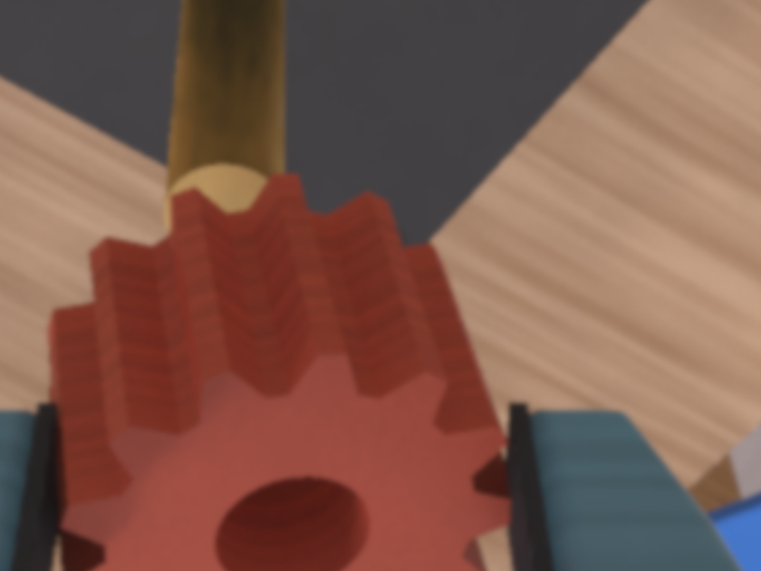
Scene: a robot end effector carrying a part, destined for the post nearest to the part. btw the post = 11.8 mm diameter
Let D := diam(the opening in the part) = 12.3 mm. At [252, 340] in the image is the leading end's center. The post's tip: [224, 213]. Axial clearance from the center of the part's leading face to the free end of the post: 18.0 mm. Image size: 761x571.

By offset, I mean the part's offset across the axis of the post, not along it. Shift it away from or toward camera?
Away

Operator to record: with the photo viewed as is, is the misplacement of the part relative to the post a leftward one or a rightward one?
Rightward

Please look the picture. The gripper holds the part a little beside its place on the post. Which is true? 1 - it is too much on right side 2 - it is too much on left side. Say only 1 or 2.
1

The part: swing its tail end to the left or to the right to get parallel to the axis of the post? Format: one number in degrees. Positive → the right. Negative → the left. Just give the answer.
-9.3

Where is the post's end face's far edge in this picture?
[222, 261]

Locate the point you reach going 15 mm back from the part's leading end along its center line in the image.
[279, 470]

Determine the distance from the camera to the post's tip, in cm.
18.5 cm

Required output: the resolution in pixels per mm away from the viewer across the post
8.2

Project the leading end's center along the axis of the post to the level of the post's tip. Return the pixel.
[255, 208]

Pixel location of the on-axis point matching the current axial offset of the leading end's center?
[218, 346]
